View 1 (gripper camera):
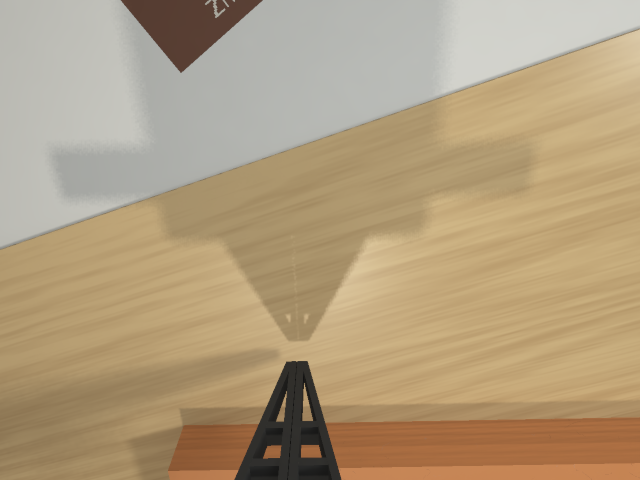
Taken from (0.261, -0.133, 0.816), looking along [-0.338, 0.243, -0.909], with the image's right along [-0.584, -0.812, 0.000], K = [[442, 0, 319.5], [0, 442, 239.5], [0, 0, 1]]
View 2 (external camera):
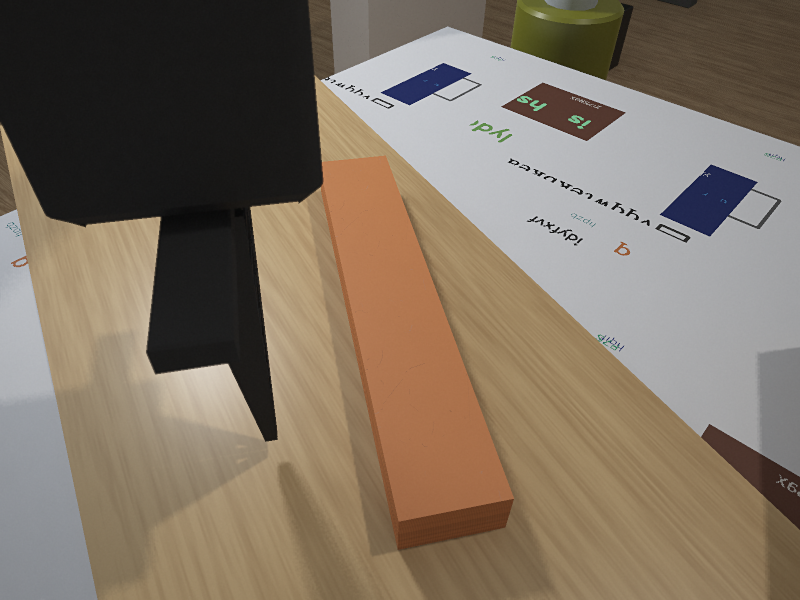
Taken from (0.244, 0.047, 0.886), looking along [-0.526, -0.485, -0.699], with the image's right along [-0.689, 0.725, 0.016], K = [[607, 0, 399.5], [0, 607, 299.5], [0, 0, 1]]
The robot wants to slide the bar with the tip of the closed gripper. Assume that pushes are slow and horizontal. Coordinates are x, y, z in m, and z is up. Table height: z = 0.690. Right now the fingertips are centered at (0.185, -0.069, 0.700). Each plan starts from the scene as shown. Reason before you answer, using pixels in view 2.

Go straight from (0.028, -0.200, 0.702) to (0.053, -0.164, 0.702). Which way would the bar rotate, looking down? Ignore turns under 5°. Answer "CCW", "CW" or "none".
Center of mass: (390, 302)
Path: (343, 138) to (355, 179)
The line of the push goes through the center of mass.
That leaves almost no lever to turn it.
Answer: none

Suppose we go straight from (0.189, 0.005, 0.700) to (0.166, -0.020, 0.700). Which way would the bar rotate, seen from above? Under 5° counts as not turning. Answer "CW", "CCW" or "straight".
Center of mass: (390, 302)
Path: (415, 587) to (406, 483)
The line of the push goes through the center of mass.
That leaves almost no lever to turn it.
Answer: straight

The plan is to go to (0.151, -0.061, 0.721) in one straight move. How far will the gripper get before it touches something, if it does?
Path of the gripper's tip: (271, 432) to (351, 353)
Height above the table: 0.010 m to 0.031 m
Nothing is in the way.
Answer: All the way

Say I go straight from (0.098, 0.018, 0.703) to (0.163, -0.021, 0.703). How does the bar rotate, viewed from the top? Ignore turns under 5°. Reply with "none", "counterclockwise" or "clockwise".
Center of mass: (390, 302)
Path: (612, 424) to (409, 473)
Looking along the push, its line passes 0.083 m left of the center of mass.
Pushing on the left turns it clockwise.
Answer: clockwise

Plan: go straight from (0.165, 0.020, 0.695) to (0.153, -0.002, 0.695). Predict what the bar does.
Center of mass: (390, 302)
Path: (503, 573) to (471, 499)
The line of the push goes through the center of mass.
That leaves almost no lever to turn it.
Answer: It slides along with almost no turn.
